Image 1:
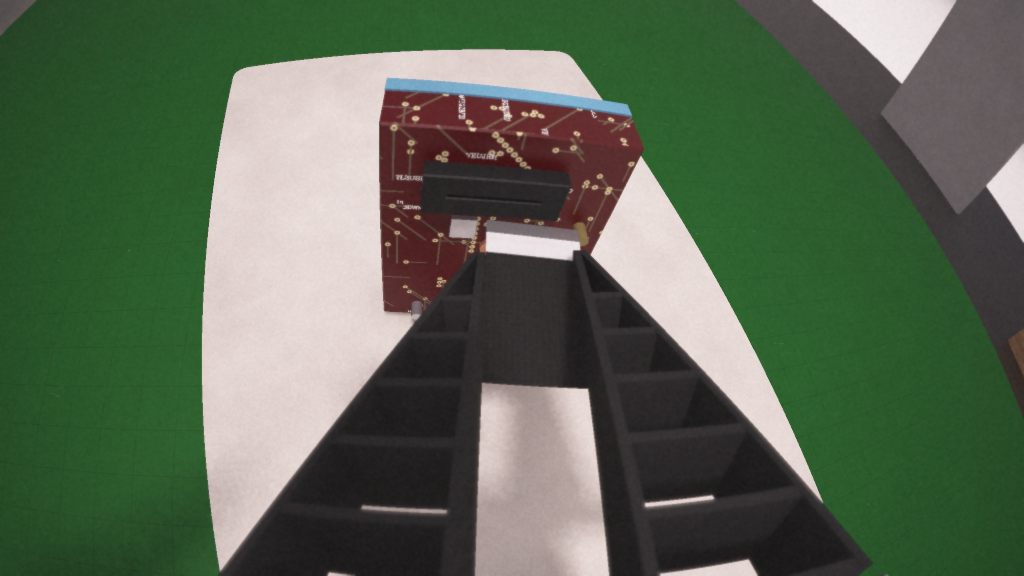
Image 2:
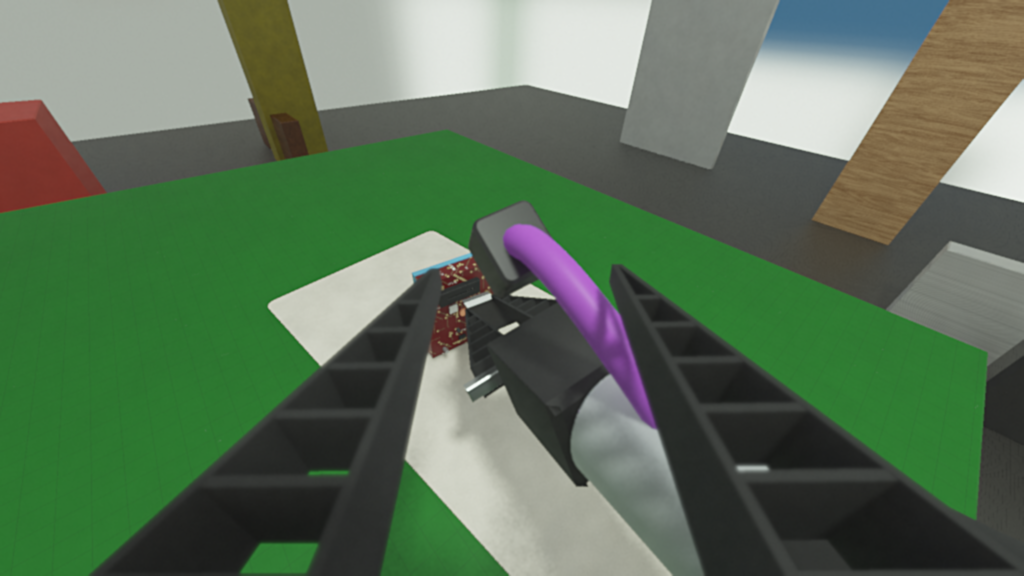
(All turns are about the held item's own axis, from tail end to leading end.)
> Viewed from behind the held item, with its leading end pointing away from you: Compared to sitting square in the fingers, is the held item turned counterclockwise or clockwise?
clockwise
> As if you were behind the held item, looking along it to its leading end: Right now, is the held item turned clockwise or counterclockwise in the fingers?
clockwise
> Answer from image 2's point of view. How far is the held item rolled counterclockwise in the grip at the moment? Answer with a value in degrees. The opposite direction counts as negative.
-11
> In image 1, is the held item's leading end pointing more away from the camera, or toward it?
away
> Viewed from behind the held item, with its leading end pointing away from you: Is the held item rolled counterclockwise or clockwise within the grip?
clockwise
